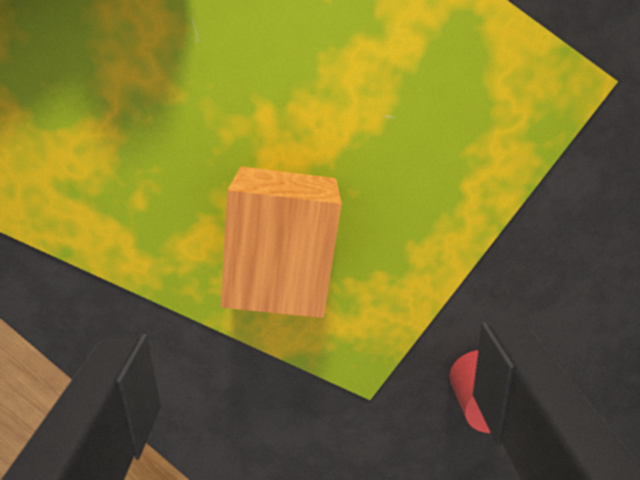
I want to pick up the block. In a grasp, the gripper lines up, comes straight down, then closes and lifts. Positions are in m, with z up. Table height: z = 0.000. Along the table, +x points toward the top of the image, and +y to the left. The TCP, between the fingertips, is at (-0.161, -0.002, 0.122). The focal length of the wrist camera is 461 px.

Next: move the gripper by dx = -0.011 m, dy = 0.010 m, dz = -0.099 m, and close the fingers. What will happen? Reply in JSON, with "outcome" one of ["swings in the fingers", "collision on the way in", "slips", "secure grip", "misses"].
{"outcome": "secure grip"}
